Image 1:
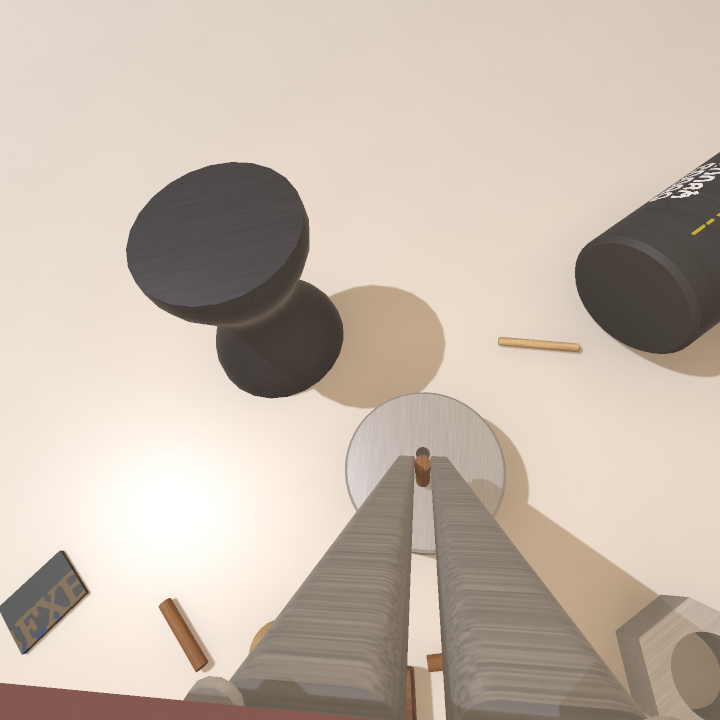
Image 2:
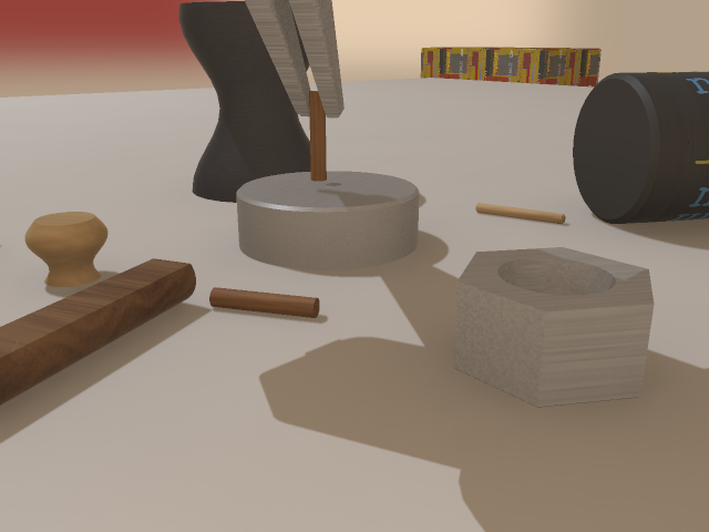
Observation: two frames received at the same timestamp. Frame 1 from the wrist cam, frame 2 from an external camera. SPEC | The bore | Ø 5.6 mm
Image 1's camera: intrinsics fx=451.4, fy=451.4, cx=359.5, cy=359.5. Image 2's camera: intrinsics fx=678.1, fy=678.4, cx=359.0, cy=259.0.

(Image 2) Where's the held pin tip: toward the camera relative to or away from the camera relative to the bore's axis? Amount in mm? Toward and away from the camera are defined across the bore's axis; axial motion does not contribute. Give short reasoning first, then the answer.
Image 2: tip at [318, 179], bore at [334, 184]
Image 1: tip at [422, 480], bore at [423, 453]
Let g be the gap along the axis, d the offset away from image 2's camera, and s the offset to the right in image 2
s ≈ -5.3 mm
In image 2 it looks 1.6 mm out along the axis: 0.98 g + 0.2 d = 1.6
In image 1 it looks -9.8 mm out along the axis: 0.23 g + 0.86 d + 0.46 s = -9.8
Solving: g = 3.6 mm, d = -9.5 mm
Final answer: 9.5 mm toward

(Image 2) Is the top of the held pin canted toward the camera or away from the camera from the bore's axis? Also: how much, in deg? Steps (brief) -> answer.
If it were straight, the held pin would be seen about 79° from end-on
It's seen about 79° from end-on
Its top leans 79 - 79 = 0°
Final answer: 0°

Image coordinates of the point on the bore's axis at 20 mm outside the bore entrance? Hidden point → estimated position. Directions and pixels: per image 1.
[422, 440]

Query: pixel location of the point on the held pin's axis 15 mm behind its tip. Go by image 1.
[422, 472]

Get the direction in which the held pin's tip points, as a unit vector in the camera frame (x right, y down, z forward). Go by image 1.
[0.13, 0.42, 0.90]

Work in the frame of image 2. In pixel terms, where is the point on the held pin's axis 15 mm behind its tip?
[317, 135]

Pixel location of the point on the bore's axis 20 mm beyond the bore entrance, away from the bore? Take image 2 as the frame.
[333, 127]

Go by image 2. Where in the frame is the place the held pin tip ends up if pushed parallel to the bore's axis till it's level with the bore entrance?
[319, 190]

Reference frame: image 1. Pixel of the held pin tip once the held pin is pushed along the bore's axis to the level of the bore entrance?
[422, 481]

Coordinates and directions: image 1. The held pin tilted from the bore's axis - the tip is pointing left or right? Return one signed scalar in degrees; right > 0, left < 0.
0
